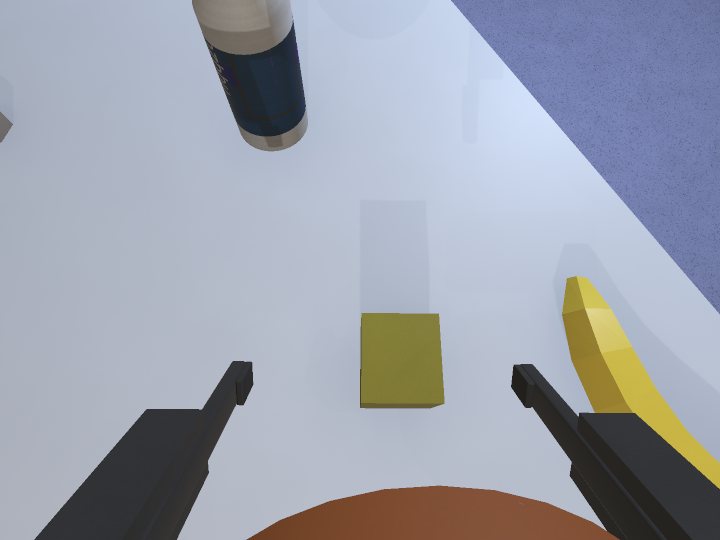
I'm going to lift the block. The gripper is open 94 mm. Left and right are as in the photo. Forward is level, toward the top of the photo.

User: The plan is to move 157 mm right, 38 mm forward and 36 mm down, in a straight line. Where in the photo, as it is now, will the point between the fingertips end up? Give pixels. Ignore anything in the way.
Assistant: (705, 303)

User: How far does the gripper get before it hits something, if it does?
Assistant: All the way
